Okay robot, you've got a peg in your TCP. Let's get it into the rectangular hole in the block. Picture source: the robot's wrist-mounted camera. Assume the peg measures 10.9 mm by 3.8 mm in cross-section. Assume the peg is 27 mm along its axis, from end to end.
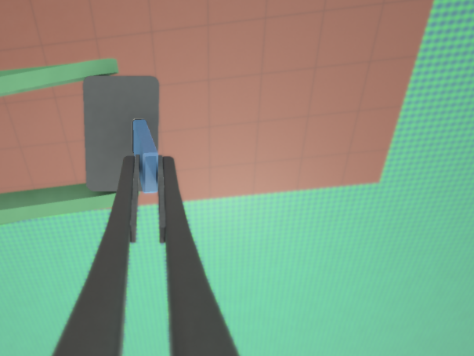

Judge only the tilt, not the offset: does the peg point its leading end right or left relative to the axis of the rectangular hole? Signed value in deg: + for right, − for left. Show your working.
Leading end at (139, 136)
20 mm back along its center line: (147, 162)
If it were straight, that would be at (138, 147)
The difference has a component of 8.5 px right
At about 3.9 px/mm, that's 8.5 / 3.9 = 2.2 mm
Its rear end leans asin(2.2 / 20) = 6° that way, so its leading end points left
Answer: -6
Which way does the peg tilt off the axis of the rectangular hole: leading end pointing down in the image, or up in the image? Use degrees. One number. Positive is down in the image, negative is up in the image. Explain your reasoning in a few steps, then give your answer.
Leading end at (139, 136)
20 mm back along its center line: (147, 162)
If it were straight, that would be at (138, 147)
The difference has a component of 15.3 px down in the image
At about 3.83 px/mm, that's 15.3 / 3.83 = 4.0 mm
Its rear end leans asin(4.0 / 20) = 12° that way, so its leading end points up in the image
Answer: -12
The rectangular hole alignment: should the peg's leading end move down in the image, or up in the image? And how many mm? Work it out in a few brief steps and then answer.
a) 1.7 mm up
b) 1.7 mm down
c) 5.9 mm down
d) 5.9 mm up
Leading end at (139, 136), rectangular hole at (139, 137)
Gap along the axis ≈ 9.6 mm
Pushed straight in, it lands at (139, 132)
Its miss has a component of 5.0 px up in the image
Scale that way ≈ 3.0 px/mm
Offset = 5.0 / 3.0 = 1.7 mm
Answer: b
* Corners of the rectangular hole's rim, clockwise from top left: (132, 119), (146, 119), (146, 154), (132, 154)
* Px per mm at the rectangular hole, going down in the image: 3.0
